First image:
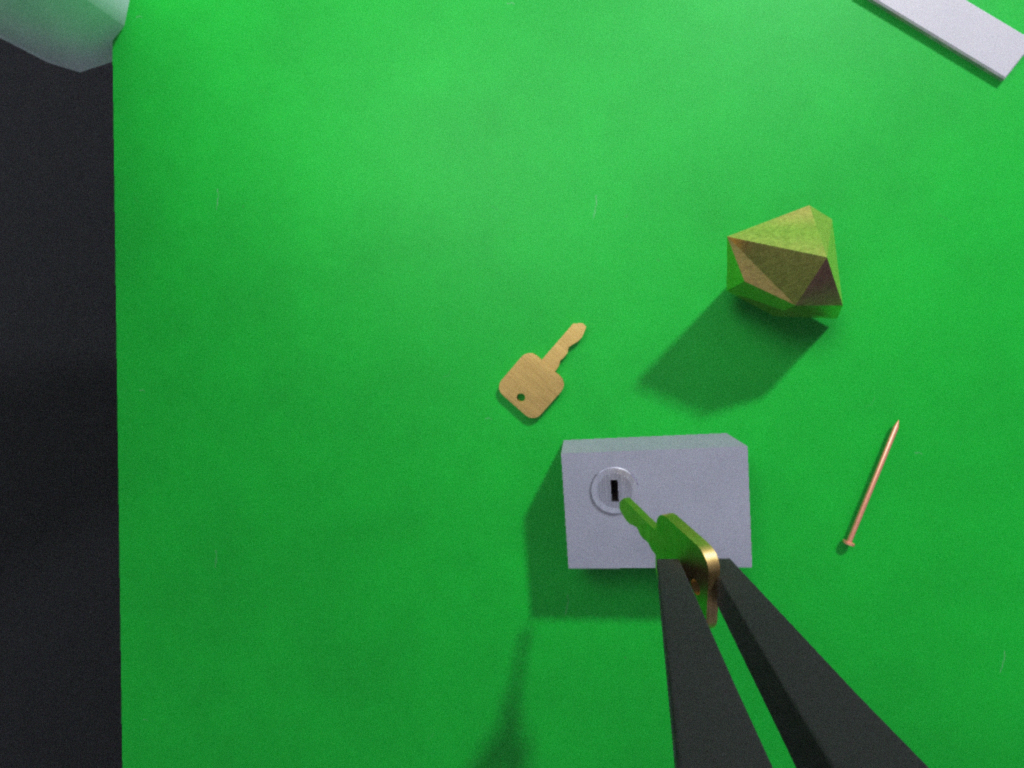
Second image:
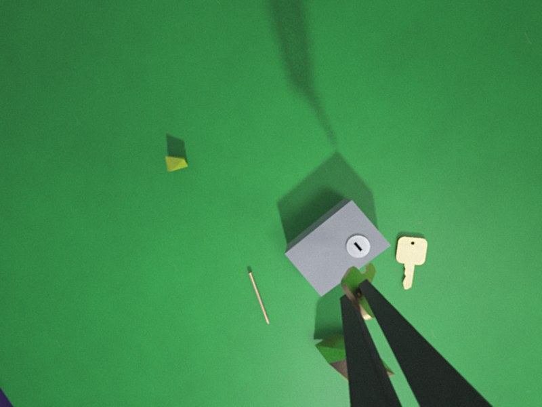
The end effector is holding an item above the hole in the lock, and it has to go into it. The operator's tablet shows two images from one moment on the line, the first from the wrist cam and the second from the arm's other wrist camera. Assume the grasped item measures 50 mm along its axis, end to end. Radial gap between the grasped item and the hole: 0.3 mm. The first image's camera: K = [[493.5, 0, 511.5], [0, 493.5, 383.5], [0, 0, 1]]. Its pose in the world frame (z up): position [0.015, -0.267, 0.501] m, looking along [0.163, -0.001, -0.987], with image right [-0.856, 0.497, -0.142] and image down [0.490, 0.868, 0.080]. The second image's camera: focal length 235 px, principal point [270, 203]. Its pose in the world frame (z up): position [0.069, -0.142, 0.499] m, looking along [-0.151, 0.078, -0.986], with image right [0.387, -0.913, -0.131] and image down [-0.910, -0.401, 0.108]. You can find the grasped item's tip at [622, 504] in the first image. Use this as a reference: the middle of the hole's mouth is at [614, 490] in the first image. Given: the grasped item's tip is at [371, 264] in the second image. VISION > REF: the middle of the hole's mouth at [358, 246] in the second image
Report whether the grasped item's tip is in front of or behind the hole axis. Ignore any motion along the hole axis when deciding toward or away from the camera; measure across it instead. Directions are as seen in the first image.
in front
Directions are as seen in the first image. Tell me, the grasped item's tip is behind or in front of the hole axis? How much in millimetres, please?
in front, 4 mm
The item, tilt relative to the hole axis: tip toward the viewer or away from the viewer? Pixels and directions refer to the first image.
toward
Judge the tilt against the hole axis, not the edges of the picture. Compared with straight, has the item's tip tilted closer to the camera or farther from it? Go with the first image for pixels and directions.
Closer to the camera.
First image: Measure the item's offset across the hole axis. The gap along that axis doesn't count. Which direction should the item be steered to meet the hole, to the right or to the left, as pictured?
It should be steered to the left.
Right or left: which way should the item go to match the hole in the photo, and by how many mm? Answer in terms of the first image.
Left, 2 mm
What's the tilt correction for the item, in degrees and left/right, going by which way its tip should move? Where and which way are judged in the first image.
20° right
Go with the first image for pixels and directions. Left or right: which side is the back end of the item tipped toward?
Right
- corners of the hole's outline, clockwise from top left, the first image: [610, 480], [617, 479], [618, 501], [611, 501]
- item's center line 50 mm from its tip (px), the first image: [712, 597]
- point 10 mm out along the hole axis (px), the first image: [616, 498]
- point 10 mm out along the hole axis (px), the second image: [360, 250]
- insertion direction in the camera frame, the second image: [0.13, -0.11, 0.99]
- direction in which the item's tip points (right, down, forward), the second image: [0.52, -0.19, 0.83]
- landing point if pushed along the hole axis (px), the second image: [360, 251]
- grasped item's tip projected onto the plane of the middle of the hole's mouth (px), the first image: [616, 480]
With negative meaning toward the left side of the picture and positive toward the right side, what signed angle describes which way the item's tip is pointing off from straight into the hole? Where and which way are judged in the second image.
+24°
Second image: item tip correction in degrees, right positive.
-24
